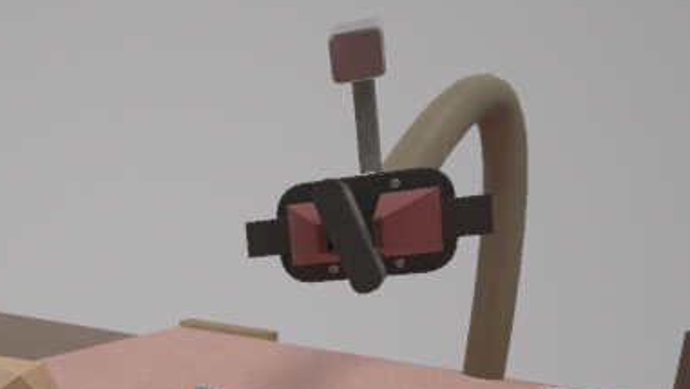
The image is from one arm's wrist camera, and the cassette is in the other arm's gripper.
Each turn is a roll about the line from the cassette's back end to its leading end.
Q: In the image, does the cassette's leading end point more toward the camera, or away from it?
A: Toward

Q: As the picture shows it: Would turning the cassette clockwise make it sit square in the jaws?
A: Yes

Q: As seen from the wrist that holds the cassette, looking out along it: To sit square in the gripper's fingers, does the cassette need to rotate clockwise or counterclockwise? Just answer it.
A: Counterclockwise

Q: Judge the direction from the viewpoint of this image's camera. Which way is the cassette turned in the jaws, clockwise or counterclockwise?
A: Counterclockwise
